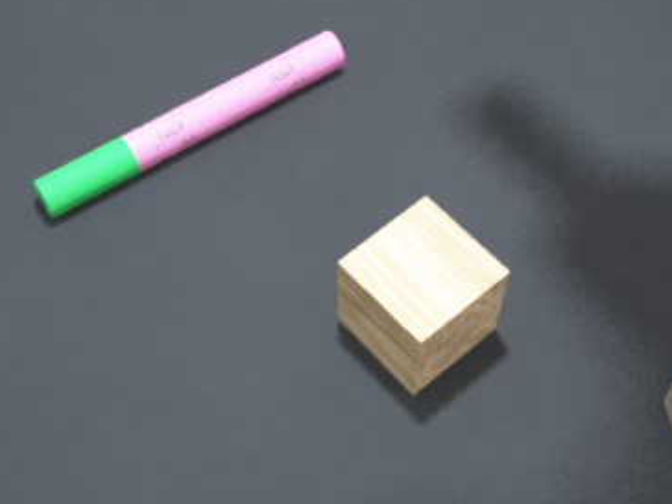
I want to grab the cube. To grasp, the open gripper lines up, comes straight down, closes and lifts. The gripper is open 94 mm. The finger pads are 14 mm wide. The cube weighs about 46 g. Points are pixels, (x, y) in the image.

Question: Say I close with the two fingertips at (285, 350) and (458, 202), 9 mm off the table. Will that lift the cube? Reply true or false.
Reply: true
